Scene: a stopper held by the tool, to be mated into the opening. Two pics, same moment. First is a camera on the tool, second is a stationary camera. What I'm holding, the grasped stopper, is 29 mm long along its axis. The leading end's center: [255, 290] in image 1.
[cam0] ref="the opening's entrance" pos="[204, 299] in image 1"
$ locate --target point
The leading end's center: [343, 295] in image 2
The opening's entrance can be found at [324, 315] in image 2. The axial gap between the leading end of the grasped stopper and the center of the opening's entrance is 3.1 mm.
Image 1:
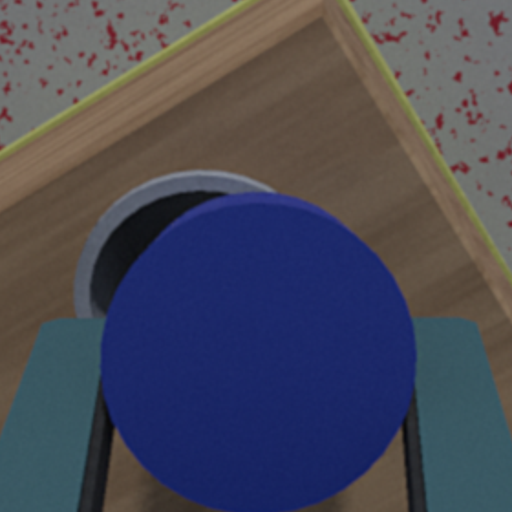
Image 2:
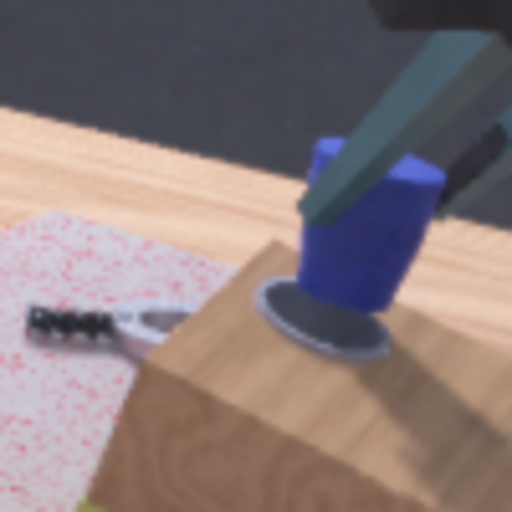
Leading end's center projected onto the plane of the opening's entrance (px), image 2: [337, 308]

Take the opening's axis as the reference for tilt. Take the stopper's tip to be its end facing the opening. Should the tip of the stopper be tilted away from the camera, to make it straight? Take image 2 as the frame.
Yes

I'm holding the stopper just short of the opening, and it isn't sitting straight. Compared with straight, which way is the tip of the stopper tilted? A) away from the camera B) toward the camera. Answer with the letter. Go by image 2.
B

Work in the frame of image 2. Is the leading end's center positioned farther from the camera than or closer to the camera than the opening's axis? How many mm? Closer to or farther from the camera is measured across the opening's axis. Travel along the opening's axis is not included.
Farther, 6 mm

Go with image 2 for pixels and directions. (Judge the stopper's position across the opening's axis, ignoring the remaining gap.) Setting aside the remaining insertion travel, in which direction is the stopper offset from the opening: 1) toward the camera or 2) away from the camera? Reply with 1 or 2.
2
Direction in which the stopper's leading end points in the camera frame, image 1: [-0.03, -0.06, 1.00]
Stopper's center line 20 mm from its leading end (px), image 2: [369, 201]
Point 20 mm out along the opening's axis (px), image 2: [362, 230]
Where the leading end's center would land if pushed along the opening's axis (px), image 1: [255, 279]
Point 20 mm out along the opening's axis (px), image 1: [190, 386]
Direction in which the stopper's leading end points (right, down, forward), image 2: [-0.25, 0.91, 0.33]
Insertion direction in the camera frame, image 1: [0.00, -0.27, 0.96]

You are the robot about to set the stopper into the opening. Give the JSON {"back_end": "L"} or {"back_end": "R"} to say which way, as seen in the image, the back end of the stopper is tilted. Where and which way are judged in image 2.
{"back_end": "L"}

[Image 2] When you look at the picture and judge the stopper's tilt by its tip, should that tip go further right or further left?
The tip should go further left.

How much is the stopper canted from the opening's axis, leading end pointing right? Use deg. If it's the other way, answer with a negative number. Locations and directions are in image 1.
-1
